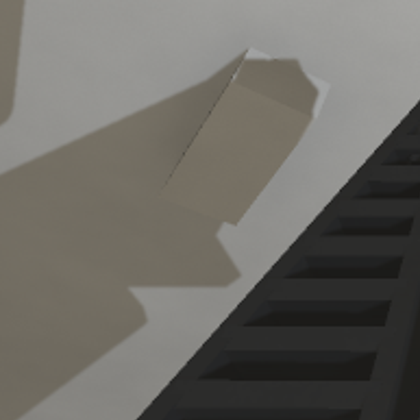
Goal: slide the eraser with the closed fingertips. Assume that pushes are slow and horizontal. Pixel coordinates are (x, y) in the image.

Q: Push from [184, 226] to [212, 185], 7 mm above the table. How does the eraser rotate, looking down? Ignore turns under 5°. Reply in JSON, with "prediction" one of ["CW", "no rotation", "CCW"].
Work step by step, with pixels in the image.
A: In the image, it goes mostly up.
The center of mass is at [242, 141].
The push's line passes through the center of mass.
Pushing up, through the center of mass, slides it with almost no turn.
Answer: {"prediction": "no rotation"}
